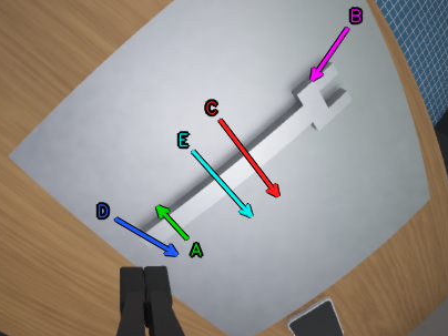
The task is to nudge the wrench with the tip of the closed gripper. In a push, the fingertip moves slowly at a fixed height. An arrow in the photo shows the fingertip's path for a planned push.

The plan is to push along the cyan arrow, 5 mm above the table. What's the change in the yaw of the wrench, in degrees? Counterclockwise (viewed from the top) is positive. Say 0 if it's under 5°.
35
